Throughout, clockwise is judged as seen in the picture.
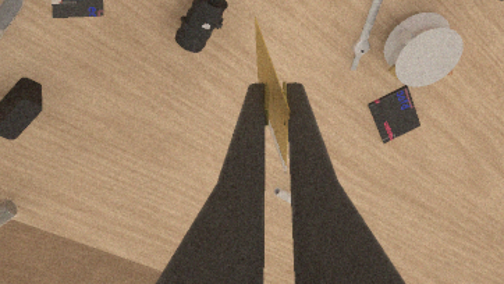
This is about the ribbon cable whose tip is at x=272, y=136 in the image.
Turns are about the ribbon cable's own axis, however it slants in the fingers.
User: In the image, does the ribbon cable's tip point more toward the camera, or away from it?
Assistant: Away
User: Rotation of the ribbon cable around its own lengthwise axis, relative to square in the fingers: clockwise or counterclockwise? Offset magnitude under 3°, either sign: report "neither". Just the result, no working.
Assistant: Counterclockwise
